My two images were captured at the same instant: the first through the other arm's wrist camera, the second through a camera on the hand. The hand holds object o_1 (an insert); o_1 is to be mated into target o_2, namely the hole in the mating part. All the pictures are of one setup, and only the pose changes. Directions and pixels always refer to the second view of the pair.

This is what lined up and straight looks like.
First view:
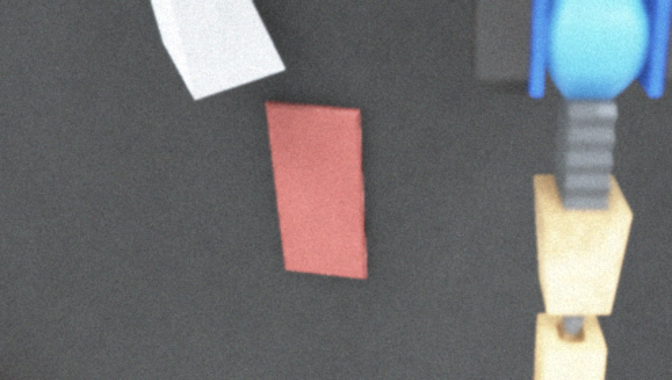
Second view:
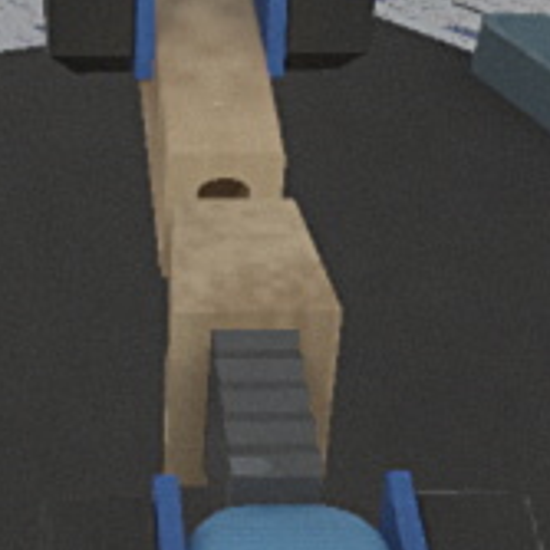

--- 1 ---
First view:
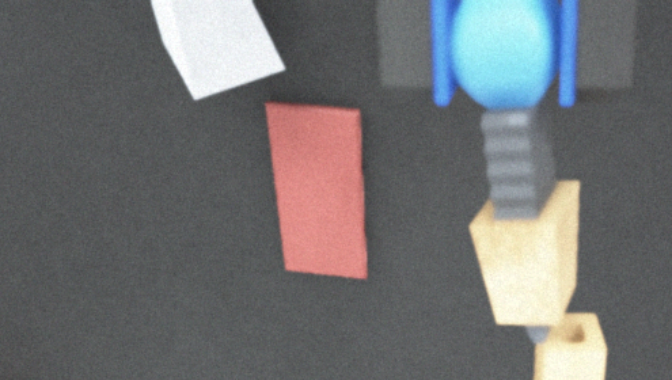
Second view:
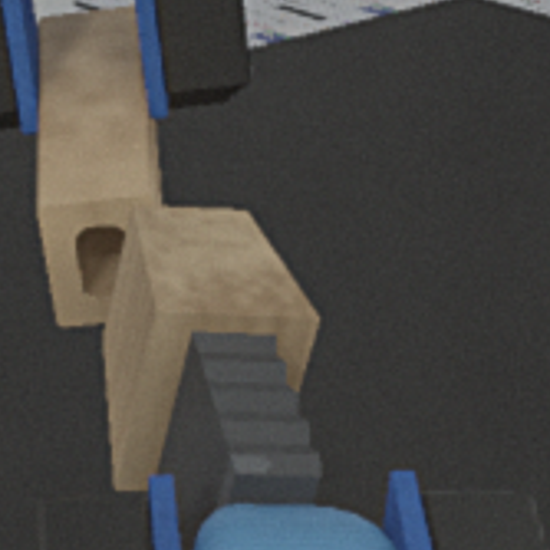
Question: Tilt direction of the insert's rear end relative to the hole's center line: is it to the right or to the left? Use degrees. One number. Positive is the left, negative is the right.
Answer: -8
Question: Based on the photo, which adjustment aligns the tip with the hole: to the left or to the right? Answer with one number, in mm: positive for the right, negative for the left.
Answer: -4
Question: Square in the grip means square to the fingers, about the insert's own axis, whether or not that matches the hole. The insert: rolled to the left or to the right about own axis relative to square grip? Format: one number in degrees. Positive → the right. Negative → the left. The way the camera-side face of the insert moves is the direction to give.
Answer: +9
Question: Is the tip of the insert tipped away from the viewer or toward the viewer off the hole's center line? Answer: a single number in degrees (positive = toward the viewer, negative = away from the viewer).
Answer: 0
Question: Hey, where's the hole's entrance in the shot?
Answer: [104, 262]
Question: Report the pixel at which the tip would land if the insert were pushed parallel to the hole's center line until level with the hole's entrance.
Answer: [159, 228]
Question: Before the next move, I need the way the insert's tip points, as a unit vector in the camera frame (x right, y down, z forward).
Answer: [-0.12, -0.60, 0.79]
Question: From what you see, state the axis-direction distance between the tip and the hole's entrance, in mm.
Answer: 0 mm

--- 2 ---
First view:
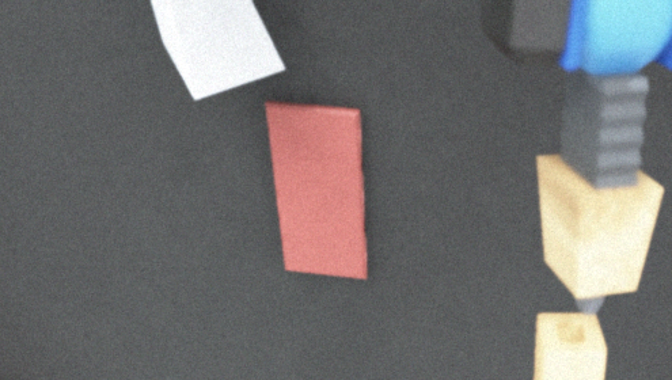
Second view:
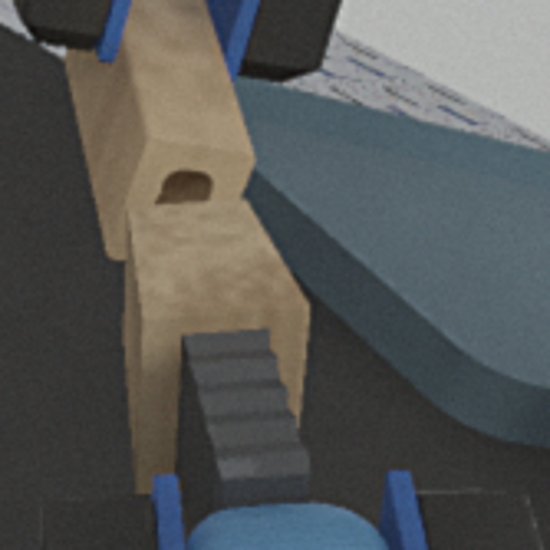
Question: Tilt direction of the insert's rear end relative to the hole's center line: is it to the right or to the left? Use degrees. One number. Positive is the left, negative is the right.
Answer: -1
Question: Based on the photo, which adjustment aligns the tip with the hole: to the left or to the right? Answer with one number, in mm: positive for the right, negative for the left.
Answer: +1
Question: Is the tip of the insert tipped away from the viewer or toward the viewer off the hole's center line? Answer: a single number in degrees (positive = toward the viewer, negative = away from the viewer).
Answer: -1
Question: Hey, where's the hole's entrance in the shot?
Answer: [180, 206]
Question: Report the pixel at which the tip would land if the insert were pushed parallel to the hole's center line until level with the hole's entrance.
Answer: [162, 191]
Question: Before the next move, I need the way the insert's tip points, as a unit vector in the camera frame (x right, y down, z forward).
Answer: [-0.11, -0.61, 0.79]
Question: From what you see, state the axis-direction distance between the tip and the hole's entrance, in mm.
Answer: 4 mm

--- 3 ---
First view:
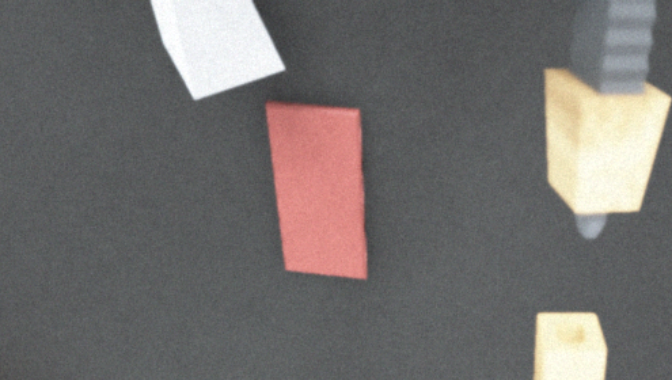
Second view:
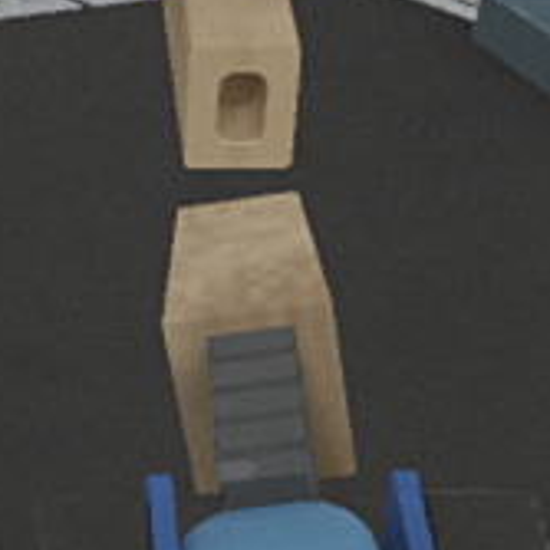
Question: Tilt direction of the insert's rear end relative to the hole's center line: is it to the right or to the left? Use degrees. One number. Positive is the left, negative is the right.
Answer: +2
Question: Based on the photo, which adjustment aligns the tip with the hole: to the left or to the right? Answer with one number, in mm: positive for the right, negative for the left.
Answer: +1
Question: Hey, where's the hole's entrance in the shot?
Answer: [241, 108]
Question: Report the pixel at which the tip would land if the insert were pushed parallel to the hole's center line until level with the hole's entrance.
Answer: [225, 104]
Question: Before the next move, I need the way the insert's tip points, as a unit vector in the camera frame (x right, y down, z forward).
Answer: [0.03, -0.62, 0.79]
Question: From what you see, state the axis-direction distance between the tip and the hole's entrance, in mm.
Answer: 14 mm
